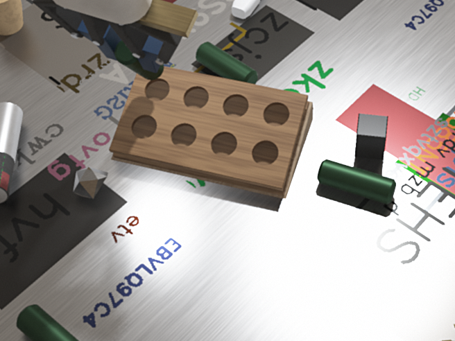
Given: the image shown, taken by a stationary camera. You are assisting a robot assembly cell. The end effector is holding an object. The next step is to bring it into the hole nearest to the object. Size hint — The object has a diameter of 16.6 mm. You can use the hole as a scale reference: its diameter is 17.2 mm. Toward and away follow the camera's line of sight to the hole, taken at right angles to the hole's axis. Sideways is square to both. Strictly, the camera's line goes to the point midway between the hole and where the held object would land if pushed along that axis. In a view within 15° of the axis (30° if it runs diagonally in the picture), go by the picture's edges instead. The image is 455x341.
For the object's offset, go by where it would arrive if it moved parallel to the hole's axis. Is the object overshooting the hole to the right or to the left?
right
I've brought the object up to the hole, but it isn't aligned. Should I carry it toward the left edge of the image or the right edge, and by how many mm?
The left edge, 3.7 mm
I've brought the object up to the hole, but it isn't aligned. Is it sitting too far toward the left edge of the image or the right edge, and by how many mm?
The right edge, 3.7 mm
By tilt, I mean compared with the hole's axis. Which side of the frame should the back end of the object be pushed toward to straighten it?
Right
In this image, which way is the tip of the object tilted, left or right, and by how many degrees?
Right, 12 degrees
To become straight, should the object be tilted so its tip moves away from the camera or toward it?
It should be tilted so its tip moves toward the camera.
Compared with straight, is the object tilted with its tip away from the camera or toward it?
It's tilted with its tip away from the camera.
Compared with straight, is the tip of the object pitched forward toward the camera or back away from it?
The tip is pitched back away from the camera.
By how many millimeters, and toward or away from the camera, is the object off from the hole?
6.6 mm away from the camera.
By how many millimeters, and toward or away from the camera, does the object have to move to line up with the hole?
6.6 mm toward the camera.
